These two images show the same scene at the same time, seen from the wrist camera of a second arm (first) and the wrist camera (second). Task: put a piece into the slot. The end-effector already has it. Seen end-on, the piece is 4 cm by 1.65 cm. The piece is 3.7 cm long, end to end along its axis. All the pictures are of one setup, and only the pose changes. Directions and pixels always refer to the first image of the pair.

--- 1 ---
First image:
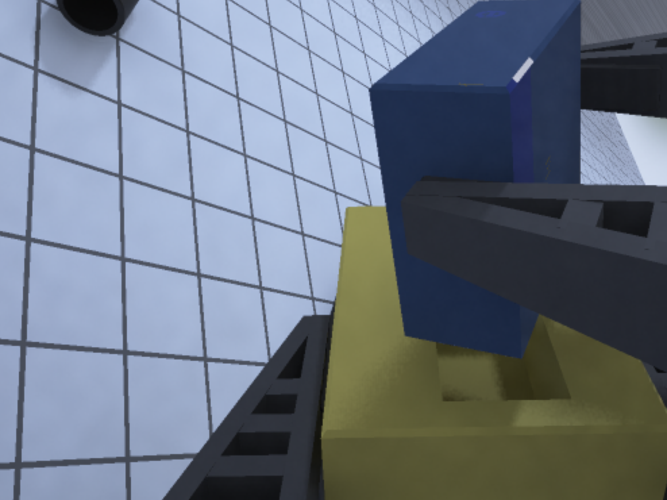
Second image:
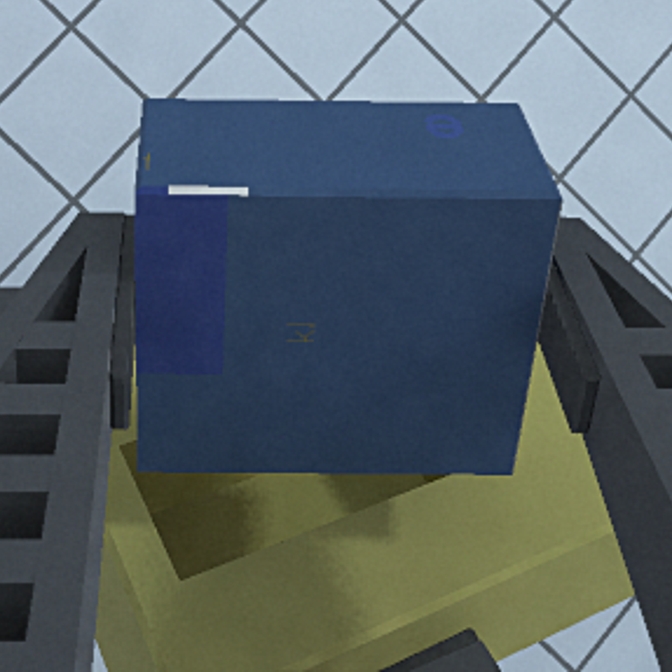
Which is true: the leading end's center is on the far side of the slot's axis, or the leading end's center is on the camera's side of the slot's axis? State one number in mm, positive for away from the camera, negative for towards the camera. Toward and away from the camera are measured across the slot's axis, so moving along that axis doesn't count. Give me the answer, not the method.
-0.9
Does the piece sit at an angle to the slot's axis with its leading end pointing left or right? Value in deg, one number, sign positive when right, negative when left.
6
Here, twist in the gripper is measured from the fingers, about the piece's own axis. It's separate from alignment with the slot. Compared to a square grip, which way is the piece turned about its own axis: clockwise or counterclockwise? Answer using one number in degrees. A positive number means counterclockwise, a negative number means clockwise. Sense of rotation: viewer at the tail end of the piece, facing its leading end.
0
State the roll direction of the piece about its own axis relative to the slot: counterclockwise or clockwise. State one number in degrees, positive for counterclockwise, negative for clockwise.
-25
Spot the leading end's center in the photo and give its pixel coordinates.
(502, 267)
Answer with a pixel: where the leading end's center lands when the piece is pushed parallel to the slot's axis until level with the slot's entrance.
(499, 315)

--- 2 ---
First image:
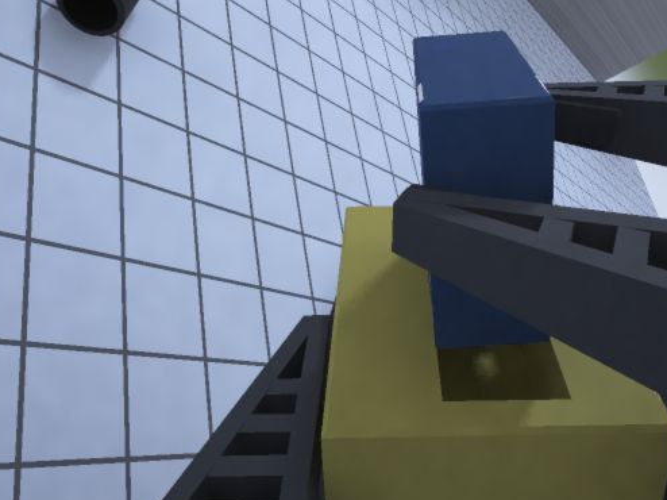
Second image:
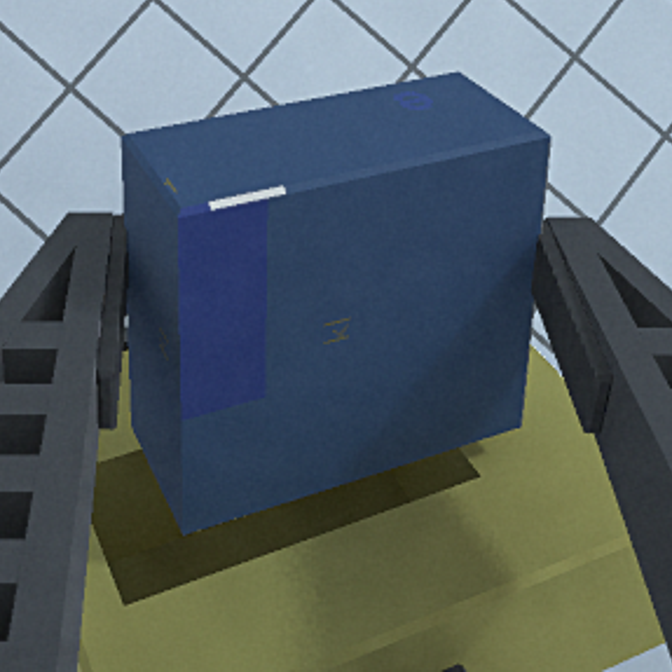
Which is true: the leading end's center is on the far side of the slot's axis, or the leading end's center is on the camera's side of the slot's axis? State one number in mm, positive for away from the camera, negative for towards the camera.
6.2
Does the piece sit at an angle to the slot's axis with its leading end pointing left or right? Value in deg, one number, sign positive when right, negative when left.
4
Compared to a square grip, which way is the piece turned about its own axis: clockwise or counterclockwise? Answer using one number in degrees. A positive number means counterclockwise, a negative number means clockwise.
21
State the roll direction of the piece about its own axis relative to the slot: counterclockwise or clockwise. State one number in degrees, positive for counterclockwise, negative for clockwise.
-1
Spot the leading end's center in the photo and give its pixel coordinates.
(477, 274)
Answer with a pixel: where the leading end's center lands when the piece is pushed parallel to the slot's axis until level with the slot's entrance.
(476, 289)

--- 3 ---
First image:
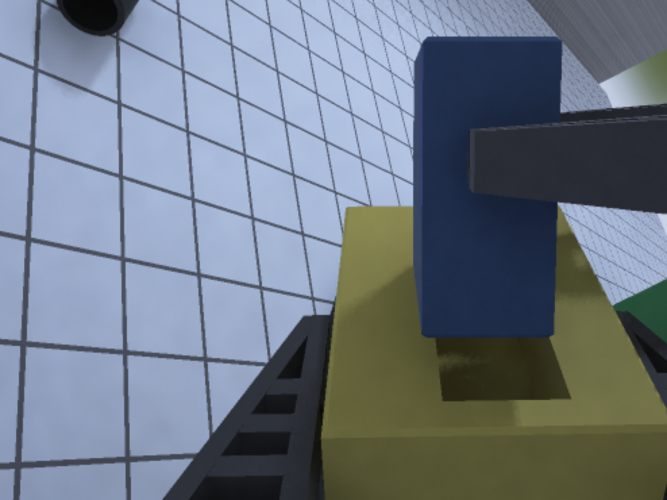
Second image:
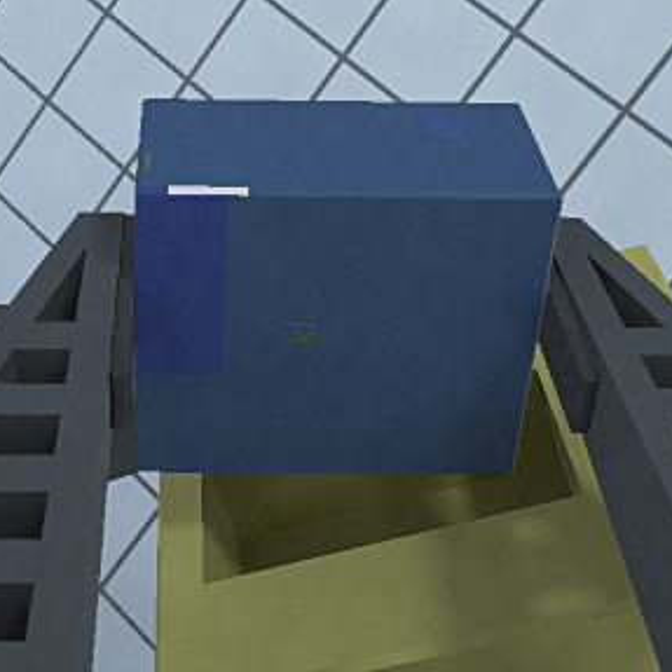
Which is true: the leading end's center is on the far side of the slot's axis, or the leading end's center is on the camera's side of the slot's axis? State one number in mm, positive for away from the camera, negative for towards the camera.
-5.2
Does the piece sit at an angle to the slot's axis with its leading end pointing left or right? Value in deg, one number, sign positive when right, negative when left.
3
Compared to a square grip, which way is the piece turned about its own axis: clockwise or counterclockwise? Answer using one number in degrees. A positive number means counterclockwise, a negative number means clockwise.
0
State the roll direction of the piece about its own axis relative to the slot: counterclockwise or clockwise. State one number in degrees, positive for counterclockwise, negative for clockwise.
-1
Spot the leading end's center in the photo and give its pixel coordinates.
(469, 295)
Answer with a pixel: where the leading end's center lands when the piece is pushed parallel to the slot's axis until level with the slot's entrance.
(468, 328)

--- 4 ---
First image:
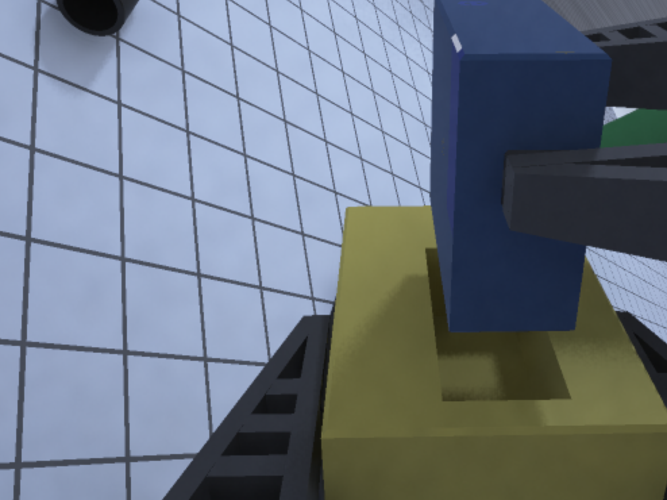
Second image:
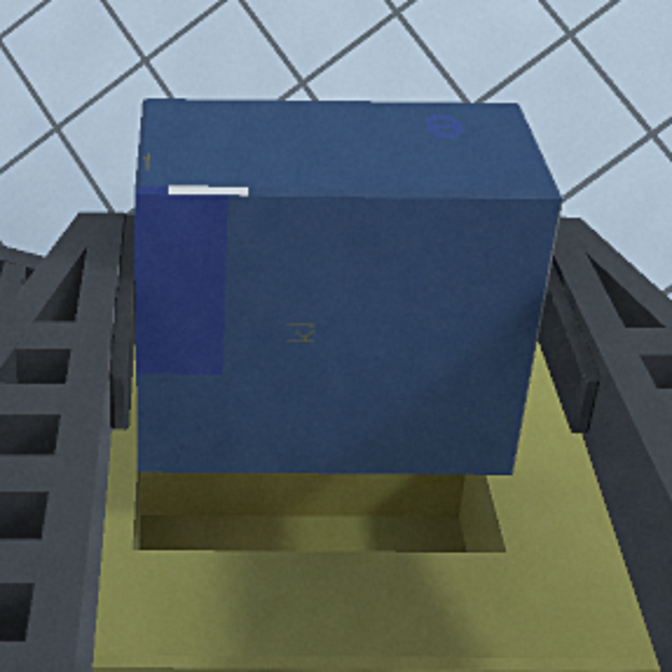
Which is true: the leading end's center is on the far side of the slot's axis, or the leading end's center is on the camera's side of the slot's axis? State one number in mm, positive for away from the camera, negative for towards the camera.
0.0
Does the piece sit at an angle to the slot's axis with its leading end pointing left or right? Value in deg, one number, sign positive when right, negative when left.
0
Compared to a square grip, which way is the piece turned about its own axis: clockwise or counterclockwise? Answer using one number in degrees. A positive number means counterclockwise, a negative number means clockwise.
0
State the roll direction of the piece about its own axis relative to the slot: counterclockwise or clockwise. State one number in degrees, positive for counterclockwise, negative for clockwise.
0
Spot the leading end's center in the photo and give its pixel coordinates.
(489, 255)
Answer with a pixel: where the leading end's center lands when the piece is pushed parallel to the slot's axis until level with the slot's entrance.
(486, 310)
